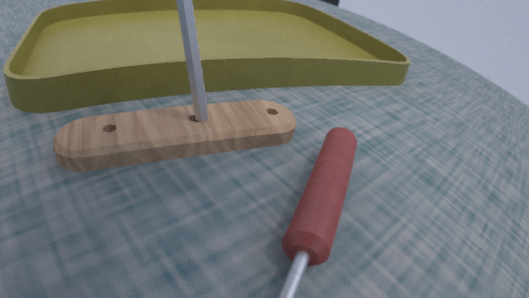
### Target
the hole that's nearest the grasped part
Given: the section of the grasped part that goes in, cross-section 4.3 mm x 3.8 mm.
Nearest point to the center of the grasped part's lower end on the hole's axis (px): (195, 116)
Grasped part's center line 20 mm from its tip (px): (192, 55)
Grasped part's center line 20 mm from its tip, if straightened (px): (206, 55)
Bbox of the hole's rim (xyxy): [188, 114, 202, 121]
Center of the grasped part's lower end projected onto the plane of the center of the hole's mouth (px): (202, 119)
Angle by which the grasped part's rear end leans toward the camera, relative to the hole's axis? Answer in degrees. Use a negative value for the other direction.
-2.2
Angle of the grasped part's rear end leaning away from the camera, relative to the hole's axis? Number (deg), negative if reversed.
2.2
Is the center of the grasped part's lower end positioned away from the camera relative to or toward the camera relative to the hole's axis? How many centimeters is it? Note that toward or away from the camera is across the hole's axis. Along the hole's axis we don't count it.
0.09 cm toward
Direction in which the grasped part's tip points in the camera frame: [0.11, 0.77, 0.63]
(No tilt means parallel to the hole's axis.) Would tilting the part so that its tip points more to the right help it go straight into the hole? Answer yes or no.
no
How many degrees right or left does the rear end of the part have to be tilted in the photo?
11.1° right.
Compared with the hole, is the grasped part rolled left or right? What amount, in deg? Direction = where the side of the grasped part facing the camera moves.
Unclear from this view: somewhere between 39.0° left and 7.0° left. A closer look or another angle would help.
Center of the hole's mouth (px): (195, 118)
